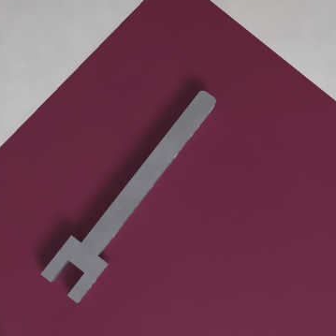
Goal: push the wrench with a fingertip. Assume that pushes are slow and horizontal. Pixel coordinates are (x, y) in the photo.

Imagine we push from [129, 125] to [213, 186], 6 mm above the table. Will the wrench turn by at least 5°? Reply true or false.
true
